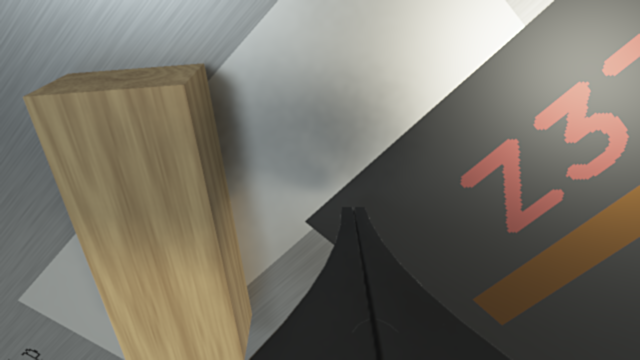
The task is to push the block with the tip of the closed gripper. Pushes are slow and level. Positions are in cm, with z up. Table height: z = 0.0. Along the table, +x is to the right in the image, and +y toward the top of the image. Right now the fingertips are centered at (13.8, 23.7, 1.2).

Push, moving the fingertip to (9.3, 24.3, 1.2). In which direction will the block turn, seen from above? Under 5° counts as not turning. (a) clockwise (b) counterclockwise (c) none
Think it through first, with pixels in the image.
The push goes from (352, 214) to (170, 194).
In the image, it goes mostly left.
The center of mass is at (163, 230). Projected to the push's height, it's at (160, 235).
The push's line passes above the center of mass.
Pushing left, above the center of mass, turns it counterclockwise.
Answer: b

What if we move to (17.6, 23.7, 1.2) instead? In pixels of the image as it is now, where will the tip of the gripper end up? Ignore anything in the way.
(501, 215)

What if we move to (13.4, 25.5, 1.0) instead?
(336, 145)
